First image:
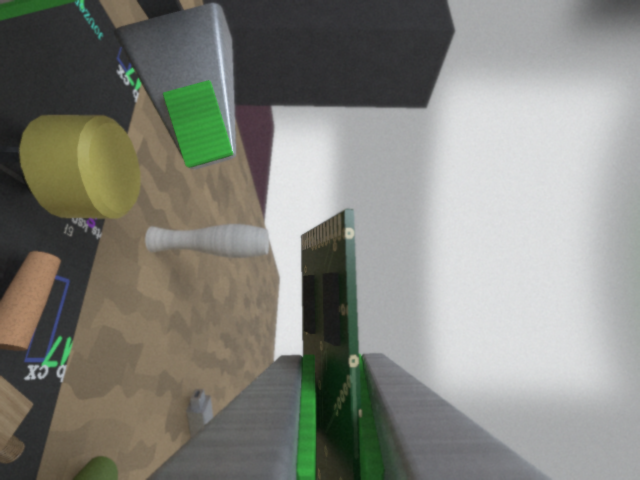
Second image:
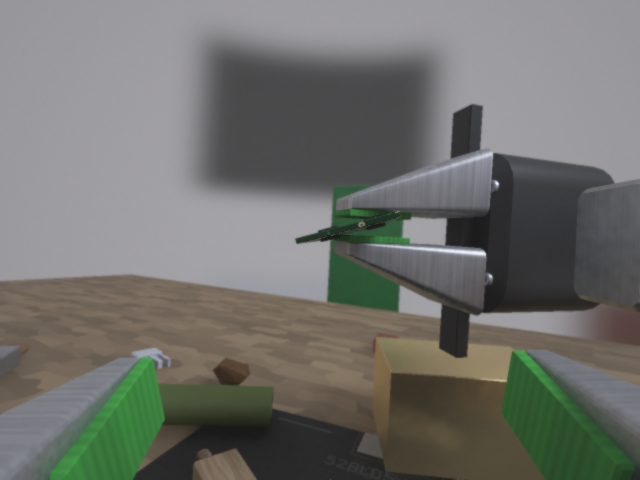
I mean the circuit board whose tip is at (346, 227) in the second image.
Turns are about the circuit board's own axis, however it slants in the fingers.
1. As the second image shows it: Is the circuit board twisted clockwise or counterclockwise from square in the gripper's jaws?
Counterclockwise
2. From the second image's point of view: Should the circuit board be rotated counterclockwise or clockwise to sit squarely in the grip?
Clockwise
